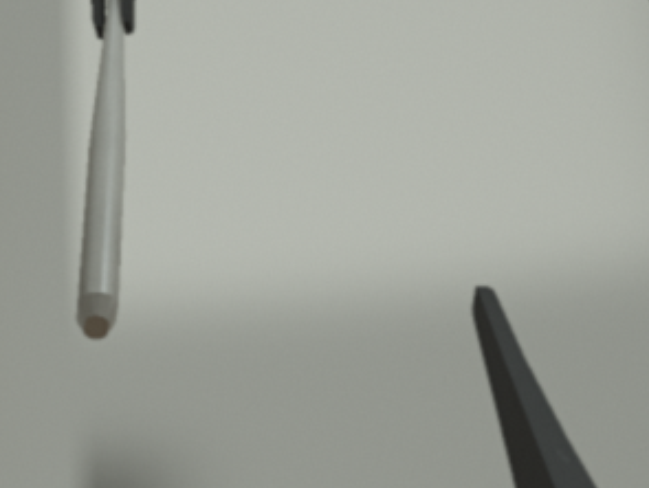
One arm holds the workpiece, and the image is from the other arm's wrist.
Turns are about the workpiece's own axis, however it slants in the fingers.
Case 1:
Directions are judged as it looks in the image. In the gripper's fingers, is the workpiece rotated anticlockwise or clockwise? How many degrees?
18.7° clockwise
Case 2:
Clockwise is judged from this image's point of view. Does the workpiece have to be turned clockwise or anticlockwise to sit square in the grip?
Anticlockwise
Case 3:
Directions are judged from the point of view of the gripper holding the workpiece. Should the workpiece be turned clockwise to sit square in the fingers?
Yes
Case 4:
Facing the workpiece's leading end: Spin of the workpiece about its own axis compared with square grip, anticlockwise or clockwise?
Clockwise
